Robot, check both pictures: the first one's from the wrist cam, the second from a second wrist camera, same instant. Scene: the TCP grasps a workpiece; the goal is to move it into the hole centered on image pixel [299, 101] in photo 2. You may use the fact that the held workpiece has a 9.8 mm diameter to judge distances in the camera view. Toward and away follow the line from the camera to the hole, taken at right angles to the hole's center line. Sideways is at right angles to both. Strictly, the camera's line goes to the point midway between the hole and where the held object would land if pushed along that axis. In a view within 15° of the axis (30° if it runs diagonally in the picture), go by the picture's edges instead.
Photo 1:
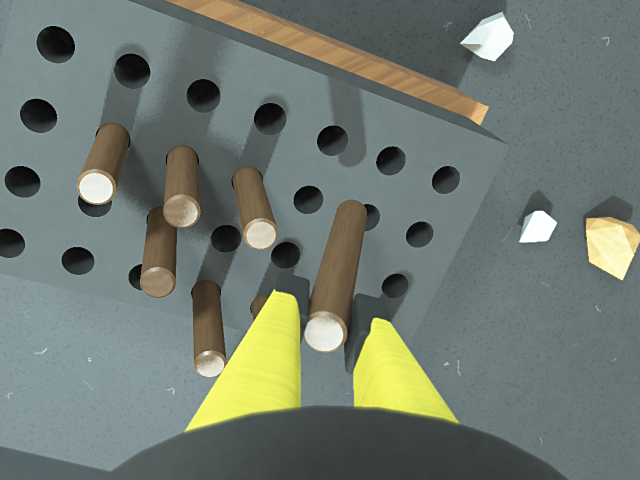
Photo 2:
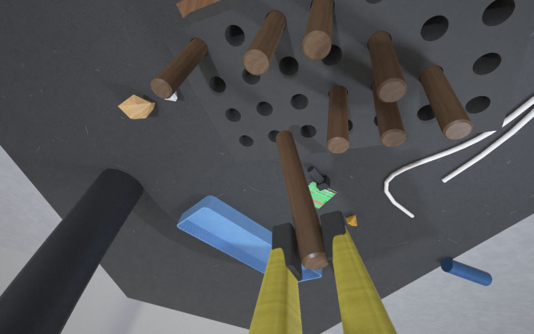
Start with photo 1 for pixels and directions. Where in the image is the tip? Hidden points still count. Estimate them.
(351, 213)
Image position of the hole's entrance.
(308, 199)
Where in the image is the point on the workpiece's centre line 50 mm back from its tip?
(336, 277)
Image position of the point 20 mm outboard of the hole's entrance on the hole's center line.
(318, 222)
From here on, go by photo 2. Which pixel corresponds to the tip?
(284, 137)
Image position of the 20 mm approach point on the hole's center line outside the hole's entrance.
(295, 122)
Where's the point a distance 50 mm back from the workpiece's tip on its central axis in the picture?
(300, 200)
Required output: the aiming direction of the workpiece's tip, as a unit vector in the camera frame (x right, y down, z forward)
[-0.09, -0.62, 0.78]
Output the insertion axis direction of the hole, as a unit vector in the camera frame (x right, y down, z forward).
[0.19, -0.71, 0.67]
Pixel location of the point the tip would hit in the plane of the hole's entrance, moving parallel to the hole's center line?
(289, 114)
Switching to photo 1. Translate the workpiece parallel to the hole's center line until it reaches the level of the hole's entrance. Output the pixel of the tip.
(337, 188)
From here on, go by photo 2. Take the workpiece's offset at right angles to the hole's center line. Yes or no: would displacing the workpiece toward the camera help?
Yes
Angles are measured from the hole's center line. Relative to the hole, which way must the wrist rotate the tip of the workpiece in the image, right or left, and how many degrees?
Right, 15 degrees
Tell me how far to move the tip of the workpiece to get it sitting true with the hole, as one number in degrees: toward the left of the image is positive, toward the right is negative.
-15°
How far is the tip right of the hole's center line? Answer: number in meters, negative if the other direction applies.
-0.0044
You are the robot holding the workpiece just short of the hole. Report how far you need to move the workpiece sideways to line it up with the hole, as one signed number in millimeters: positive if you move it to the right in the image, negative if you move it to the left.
+4.4 mm
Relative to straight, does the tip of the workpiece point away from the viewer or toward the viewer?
away
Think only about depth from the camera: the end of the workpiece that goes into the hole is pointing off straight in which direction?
Away from the camera
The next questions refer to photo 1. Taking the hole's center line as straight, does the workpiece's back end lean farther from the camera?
No
